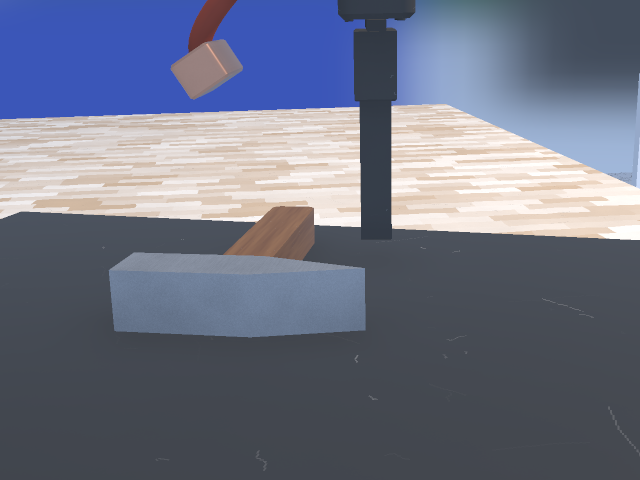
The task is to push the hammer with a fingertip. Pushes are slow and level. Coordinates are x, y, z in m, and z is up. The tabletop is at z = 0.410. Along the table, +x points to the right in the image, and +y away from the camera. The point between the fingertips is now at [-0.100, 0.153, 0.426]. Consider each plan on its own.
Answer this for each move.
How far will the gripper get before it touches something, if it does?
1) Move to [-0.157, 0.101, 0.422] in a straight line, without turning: About 0.059 m
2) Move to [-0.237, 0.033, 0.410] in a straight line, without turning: About 0.058 m
